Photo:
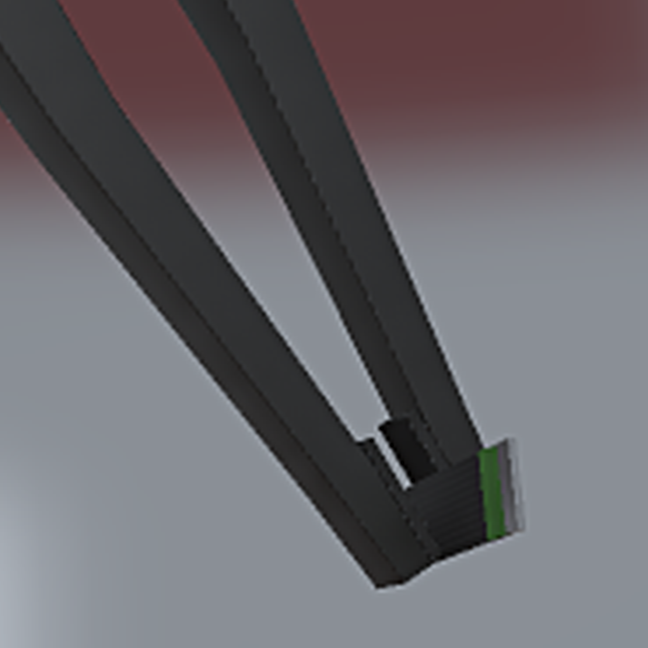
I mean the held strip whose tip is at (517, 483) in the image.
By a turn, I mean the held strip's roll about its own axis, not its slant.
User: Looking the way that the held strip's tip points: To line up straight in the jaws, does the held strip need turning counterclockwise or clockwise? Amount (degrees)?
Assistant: clockwise, 29.1°
